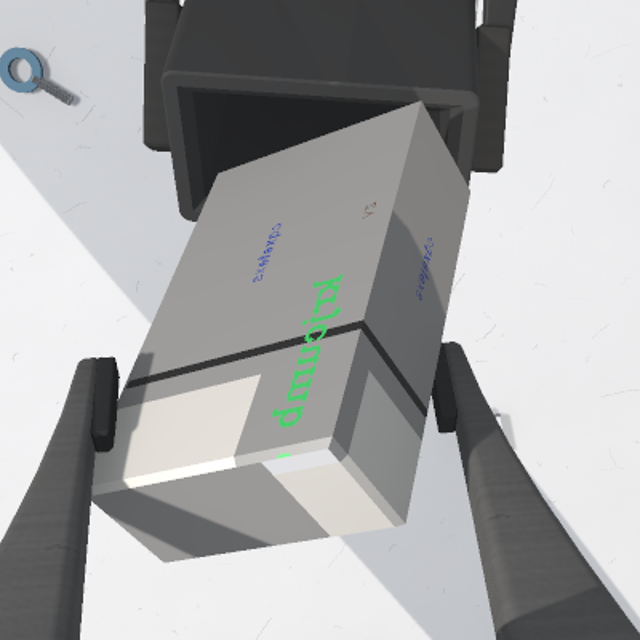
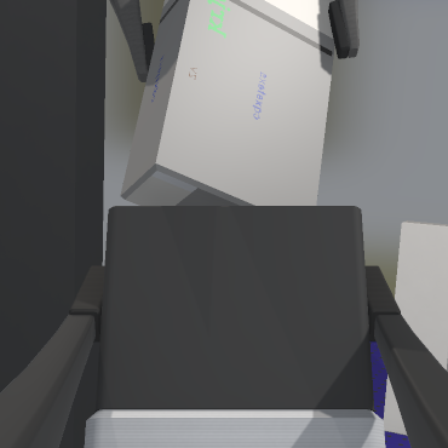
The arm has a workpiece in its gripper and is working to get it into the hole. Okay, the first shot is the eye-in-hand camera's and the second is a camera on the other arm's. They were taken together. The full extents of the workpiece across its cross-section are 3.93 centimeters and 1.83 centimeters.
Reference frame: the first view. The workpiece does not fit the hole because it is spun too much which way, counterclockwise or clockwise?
counterclockwise
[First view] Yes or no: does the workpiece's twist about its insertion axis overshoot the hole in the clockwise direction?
No
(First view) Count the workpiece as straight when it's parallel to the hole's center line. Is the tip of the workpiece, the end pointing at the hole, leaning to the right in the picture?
Yes
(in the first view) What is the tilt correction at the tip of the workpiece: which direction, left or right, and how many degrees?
Left, 8.0°
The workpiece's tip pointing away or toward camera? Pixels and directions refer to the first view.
toward
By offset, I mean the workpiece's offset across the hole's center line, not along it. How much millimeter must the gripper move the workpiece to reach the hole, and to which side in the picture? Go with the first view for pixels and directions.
4.0 mm to the left
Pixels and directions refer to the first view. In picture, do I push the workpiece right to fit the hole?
No
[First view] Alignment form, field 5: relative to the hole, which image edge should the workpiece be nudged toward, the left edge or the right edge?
Left edge
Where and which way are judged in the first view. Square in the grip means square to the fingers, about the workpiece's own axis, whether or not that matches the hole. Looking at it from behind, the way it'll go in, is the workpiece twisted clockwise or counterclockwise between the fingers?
counterclockwise
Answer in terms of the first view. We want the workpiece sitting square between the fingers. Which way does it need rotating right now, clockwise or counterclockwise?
It needs rotating clockwise, by 31.2°.
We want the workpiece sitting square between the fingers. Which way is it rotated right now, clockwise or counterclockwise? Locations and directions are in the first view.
Right now it's rotated counterclockwise, by 31.2°.
